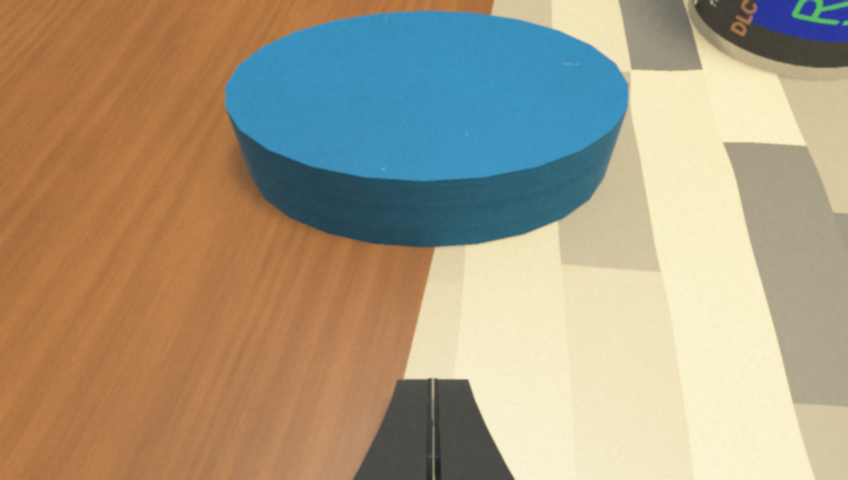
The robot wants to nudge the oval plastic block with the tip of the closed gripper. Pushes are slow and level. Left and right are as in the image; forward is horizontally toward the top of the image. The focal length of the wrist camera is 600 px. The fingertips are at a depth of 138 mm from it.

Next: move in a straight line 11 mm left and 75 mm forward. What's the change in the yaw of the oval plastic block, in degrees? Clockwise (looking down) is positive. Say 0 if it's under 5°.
9

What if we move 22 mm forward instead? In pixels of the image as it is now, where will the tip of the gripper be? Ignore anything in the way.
[432, 305]

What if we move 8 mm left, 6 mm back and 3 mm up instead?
[395, 411]

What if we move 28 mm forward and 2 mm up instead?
[431, 282]
